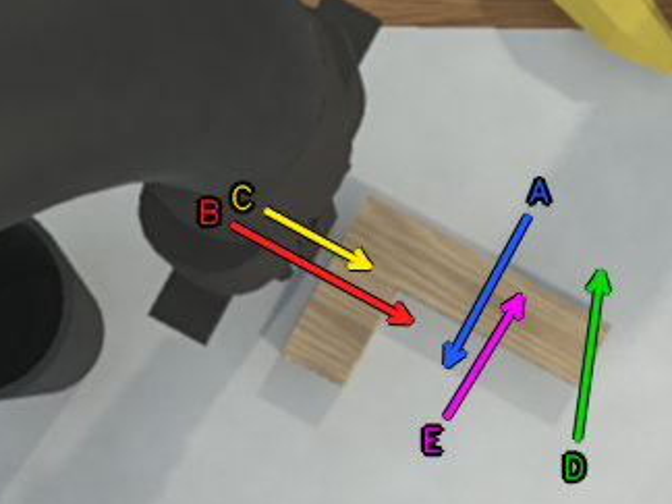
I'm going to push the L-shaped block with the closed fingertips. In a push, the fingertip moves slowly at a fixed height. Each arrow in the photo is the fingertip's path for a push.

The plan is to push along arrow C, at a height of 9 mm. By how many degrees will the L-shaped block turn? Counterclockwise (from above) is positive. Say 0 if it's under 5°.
0

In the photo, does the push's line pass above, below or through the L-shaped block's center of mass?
Through it

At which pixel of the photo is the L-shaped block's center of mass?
(434, 300)

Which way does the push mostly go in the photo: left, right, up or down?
right
